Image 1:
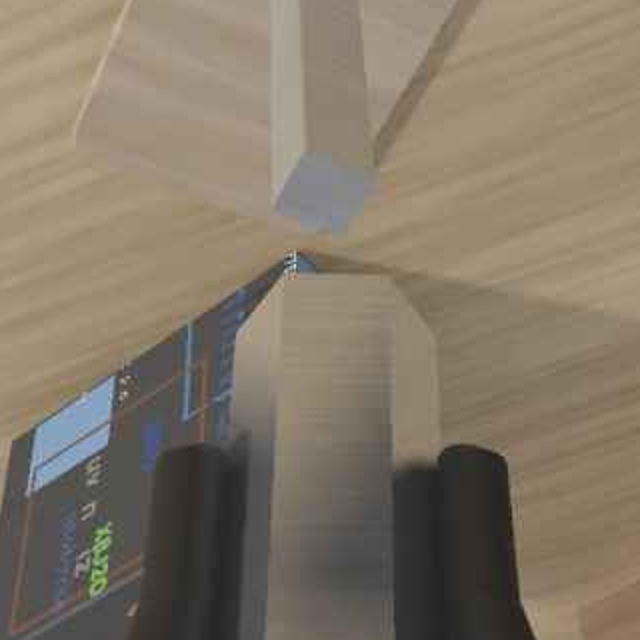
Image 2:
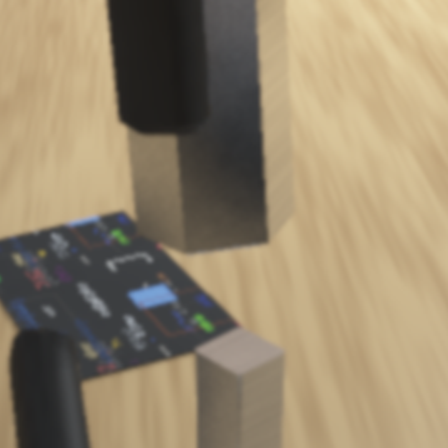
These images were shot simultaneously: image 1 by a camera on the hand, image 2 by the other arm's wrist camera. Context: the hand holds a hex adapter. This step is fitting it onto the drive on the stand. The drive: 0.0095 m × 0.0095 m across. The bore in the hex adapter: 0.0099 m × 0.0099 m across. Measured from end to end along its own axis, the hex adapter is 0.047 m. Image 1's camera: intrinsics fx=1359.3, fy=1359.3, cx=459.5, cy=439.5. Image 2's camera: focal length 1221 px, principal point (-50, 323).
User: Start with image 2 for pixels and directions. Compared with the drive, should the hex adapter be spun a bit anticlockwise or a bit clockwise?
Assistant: clockwise
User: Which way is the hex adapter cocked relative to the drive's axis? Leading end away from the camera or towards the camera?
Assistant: towards
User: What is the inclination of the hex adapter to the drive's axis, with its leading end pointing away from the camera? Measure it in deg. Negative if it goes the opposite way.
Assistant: -4
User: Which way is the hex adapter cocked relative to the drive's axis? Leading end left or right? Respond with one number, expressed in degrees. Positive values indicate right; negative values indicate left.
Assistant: 4
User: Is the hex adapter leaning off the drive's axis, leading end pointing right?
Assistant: yes
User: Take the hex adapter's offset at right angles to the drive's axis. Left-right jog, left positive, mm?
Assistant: -3.5 mm
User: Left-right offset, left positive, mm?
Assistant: 3.5 mm
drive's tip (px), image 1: (323, 195)
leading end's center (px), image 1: (336, 333)
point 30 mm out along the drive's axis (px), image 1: (332, 372)
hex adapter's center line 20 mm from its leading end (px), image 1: (333, 480)
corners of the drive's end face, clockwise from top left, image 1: (304, 150), (378, 179), (342, 237), (270, 210)
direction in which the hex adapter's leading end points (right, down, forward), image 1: [-0.04, -0.79, 0.62]
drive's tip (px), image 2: (240, 350)
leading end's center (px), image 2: (215, 225)
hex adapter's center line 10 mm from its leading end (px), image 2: (210, 157)
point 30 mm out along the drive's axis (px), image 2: (241, 162)
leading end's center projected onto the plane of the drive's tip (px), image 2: (215, 348)
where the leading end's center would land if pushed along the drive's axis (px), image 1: (330, 218)
